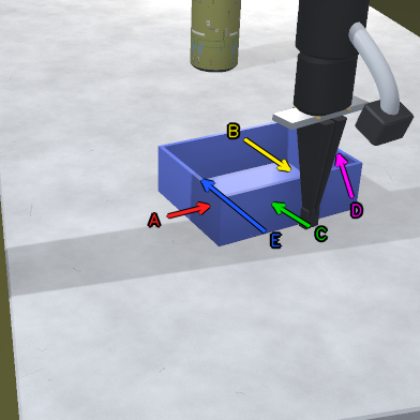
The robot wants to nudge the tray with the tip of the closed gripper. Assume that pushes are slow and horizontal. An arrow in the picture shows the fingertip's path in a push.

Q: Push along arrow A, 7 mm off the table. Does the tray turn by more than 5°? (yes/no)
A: no

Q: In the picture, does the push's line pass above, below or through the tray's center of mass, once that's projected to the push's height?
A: Through it

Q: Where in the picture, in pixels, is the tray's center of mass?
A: (256, 184)
